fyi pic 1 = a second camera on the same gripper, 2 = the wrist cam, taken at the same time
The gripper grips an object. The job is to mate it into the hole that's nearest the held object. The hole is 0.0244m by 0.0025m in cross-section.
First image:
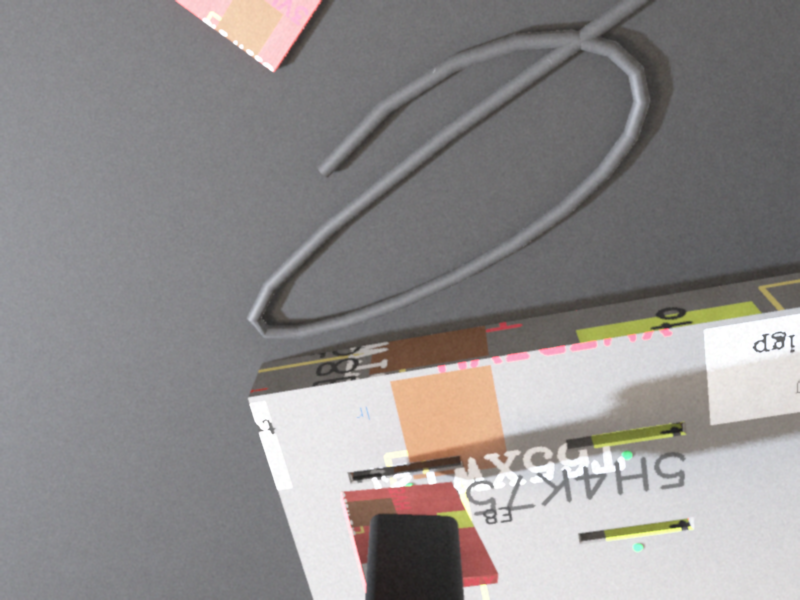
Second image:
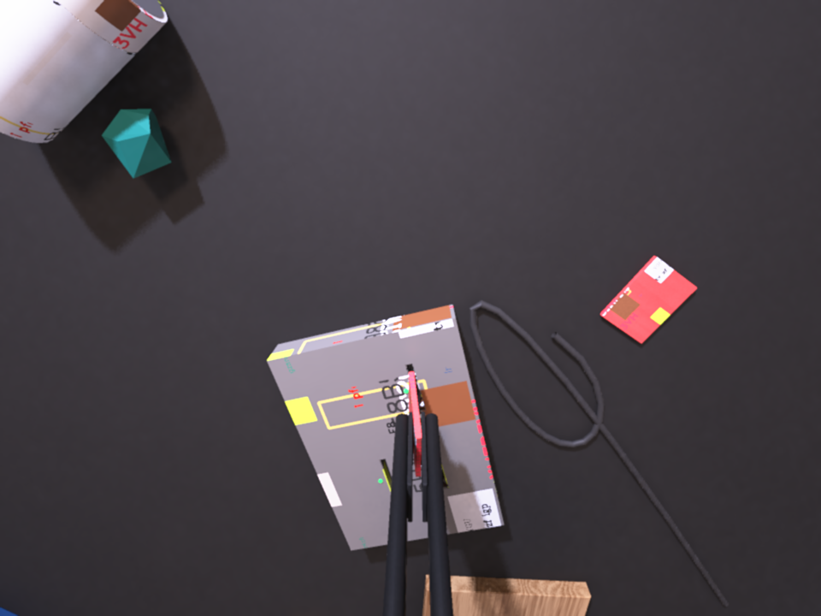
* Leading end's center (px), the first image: (397, 490)
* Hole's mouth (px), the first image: (405, 469)
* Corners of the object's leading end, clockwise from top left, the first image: (341, 491), (451, 481), (451, 489), (340, 499)
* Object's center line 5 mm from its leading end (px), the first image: (401, 503)
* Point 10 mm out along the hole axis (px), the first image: (403, 499)
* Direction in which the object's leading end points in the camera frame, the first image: [-0.21, -0.32, 0.92]
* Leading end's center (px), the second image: (411, 391)
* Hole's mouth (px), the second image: (416, 388)
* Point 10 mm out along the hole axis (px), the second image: (415, 402)
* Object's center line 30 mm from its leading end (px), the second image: (418, 453)
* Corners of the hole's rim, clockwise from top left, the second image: (406, 365), (411, 364), (425, 410), (420, 411)
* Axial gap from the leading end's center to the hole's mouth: 5 mm
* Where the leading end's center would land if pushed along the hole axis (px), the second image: (411, 385)
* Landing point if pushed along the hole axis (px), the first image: (397, 477)

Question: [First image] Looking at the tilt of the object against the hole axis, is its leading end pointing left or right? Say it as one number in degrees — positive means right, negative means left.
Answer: -14

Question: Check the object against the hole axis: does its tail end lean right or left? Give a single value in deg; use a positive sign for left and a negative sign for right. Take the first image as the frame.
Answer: -14

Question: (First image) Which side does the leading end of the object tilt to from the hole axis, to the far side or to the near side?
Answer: Far side

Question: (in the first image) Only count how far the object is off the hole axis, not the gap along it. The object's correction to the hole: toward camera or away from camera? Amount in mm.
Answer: Toward camera, 2 mm.

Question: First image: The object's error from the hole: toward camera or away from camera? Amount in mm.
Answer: Away from camera, 2 mm.

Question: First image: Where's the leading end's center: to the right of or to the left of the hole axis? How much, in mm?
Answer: Left, 2 mm

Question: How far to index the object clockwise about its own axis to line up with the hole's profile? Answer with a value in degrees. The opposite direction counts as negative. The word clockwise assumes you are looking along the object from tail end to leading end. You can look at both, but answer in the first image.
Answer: -14

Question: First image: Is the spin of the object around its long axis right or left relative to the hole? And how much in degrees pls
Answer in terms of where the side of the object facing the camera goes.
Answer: Right, 14°
